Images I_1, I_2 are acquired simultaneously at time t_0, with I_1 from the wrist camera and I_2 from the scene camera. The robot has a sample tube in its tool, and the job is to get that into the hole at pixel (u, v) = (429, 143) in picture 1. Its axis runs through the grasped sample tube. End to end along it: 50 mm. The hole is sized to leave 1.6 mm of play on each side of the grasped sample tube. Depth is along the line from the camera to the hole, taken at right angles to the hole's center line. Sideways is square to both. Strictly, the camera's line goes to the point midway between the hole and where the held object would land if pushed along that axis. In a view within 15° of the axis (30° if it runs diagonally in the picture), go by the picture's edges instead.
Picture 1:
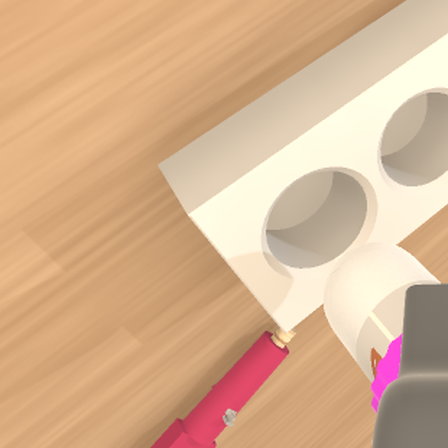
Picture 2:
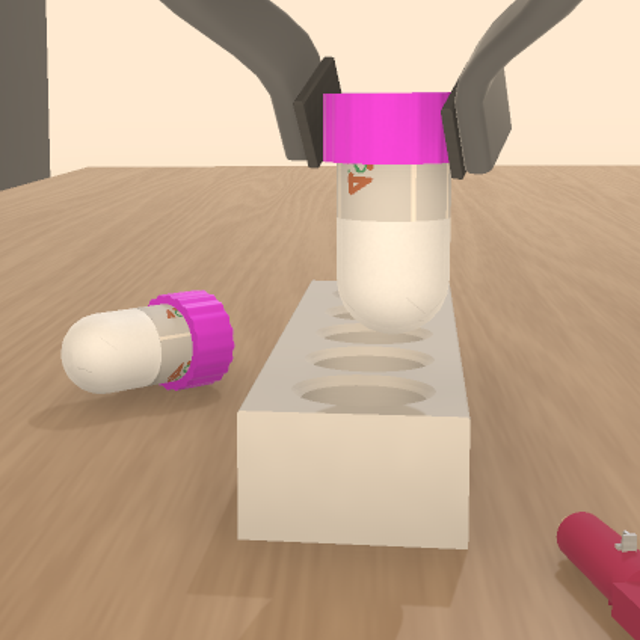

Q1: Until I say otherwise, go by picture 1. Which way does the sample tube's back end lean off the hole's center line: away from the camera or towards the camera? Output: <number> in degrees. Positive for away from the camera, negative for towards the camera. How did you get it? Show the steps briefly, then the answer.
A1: If it were straight, the sample tube would be seen about 44° from end-on
It's seen about 44° from end-on
Its back end leans 44 - 44 = 0°
Final answer: 0
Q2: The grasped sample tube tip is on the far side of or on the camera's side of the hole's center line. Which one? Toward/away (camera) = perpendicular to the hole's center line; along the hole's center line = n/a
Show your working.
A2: Picture 1: tip at [353, 268], hole at [429, 143]
Picture 2: tip at [392, 332], hole at [369, 358]
Let g be the gap along the axis, d the offset away from picture 1's camera, and s the offset downward in picture 1
s ≈ 35.3 mm
In picture 1 it looks 2.8 mm out along the axis: 0.66 g + 0.74 d - 0.11 s = 2.8
In picture 2 it looks 5.6 mm out along the axis: 0.98 g + 0.04 d - 0.19 s = 5.6
Solving: g = 12.7 mm, d = -2.3 mm
Final answer: Camera's side
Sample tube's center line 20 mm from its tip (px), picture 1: [395, 317]
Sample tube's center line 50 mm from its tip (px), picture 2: [394, 94]
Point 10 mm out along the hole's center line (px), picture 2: [369, 317]
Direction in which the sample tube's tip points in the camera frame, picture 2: [0.01, 0.99, 0.13]
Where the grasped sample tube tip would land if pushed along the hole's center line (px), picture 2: [391, 391]
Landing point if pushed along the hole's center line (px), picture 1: [329, 242]
